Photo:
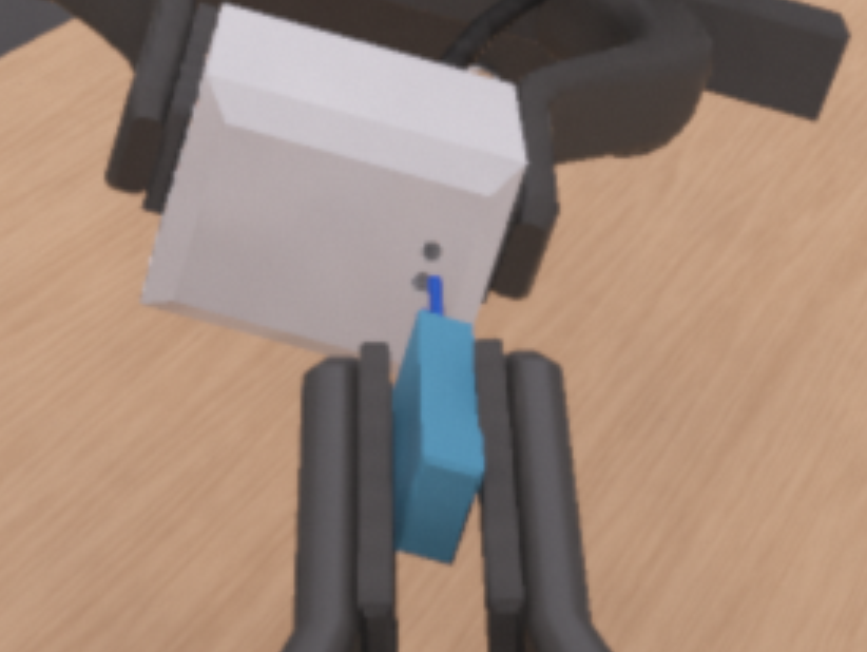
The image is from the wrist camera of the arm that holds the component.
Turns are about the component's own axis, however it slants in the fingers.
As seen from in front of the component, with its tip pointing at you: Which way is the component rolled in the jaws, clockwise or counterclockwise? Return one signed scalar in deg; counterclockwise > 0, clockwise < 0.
19

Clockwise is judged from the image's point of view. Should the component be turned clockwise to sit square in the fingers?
no

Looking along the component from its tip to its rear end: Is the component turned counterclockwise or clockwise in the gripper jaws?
counterclockwise
